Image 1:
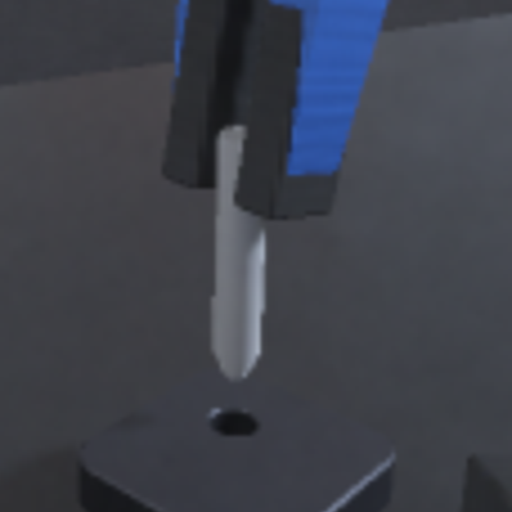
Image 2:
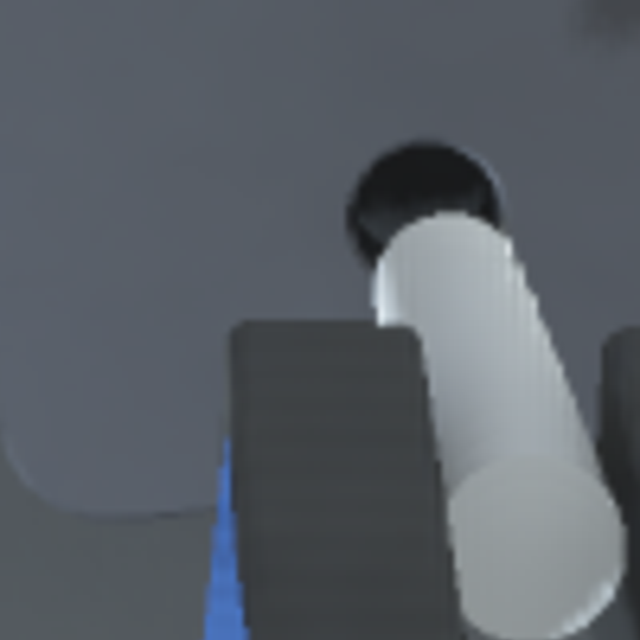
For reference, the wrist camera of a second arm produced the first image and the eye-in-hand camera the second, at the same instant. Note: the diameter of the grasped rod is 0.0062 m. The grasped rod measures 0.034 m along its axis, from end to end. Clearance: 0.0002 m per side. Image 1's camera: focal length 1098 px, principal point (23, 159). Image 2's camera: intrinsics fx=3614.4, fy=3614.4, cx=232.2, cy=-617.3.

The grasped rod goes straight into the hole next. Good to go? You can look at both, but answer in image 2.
Yes. It's lined up and straight, so push it straight in.
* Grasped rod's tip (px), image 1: (235, 374)
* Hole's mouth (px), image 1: (233, 421)
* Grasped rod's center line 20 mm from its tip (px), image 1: (240, 238)
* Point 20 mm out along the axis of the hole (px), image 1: (238, 290)
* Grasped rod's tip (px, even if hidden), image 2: (441, 264)
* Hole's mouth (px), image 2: (427, 219)
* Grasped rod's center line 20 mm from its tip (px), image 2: (487, 412)
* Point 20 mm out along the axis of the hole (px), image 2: (468, 352)
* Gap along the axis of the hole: 7 mm
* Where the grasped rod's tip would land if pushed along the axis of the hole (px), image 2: (427, 219)
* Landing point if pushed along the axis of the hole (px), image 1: (233, 421)
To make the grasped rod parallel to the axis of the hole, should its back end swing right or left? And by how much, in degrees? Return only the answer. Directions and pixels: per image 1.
0.1 degrees right
